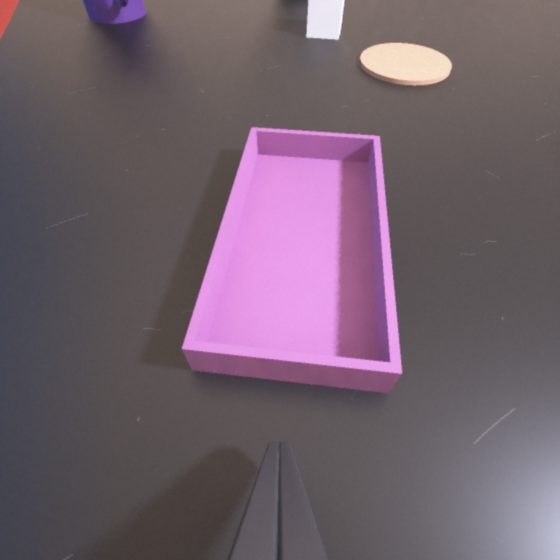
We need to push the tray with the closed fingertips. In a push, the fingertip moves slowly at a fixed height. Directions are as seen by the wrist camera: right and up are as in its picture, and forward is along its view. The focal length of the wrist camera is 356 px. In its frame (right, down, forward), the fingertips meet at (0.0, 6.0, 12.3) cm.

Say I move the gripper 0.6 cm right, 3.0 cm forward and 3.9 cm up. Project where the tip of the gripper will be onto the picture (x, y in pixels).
(292, 328)

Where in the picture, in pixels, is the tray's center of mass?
(303, 235)

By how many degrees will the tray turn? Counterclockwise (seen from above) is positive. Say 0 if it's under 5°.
0

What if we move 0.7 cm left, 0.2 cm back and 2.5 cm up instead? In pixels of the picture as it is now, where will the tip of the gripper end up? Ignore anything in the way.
(259, 381)

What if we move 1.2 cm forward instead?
(279, 437)

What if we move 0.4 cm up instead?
(279, 440)

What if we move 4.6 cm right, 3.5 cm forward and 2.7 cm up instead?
(383, 353)

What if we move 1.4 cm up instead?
(279, 412)

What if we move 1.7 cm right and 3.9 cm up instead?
(327, 340)

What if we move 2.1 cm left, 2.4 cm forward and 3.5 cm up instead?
(228, 338)
